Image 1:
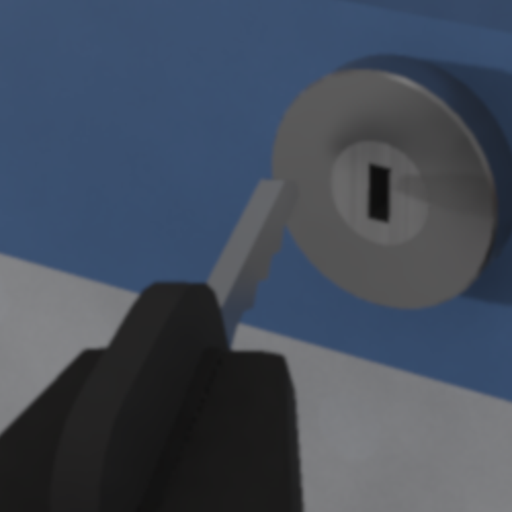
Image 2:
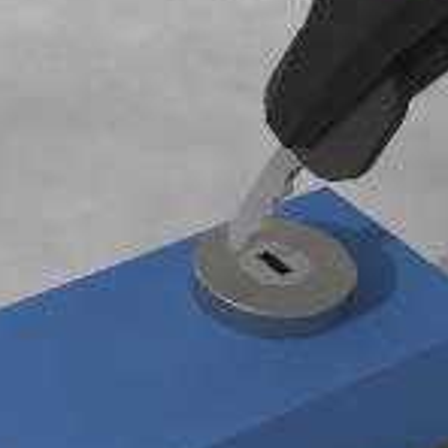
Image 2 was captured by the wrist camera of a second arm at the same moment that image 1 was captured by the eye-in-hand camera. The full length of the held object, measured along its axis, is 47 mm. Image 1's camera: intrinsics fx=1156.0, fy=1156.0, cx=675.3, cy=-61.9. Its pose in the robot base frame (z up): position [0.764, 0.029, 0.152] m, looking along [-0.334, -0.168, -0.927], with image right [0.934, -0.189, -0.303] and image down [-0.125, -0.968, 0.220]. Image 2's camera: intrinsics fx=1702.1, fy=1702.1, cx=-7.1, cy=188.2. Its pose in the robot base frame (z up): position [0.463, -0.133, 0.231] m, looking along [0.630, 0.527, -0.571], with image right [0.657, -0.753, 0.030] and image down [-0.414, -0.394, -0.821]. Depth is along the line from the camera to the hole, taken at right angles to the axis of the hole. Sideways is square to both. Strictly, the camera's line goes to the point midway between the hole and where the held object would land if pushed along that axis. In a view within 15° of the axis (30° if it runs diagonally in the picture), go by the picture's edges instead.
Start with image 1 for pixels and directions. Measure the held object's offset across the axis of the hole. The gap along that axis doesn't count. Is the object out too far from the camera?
Yes
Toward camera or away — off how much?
5.3 mm away from the camera.
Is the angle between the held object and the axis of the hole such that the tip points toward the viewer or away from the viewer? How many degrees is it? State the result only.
Away, 4 degrees
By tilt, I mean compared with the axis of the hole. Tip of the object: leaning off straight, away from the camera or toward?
Away
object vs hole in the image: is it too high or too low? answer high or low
high
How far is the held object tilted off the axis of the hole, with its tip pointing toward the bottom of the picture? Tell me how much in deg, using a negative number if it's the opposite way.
-21
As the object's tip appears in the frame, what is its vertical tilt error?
Tip tilted up
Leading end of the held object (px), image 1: (286, 186)
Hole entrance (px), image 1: (379, 193)
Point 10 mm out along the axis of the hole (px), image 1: (328, 233)
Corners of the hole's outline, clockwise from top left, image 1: (368, 162), (390, 168), (389, 223), (367, 218)
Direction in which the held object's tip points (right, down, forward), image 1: [0.02, -0.46, 0.89]
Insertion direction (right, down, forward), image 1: [0.30, -0.22, 0.93]
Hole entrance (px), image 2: (274, 263)
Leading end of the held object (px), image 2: (236, 249)
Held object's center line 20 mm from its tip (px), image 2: (291, 165)
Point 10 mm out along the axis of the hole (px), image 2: (281, 218)
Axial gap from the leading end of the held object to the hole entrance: 0.0054 m
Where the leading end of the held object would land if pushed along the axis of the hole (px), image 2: (233, 274)
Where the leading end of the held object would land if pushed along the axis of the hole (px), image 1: (314, 167)
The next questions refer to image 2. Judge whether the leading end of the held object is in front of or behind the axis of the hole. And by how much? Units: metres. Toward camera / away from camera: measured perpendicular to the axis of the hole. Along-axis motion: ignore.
In front, 0.0051 m
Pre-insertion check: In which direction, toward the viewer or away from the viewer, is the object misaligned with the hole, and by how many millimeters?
Toward the viewer, 5.1 mm
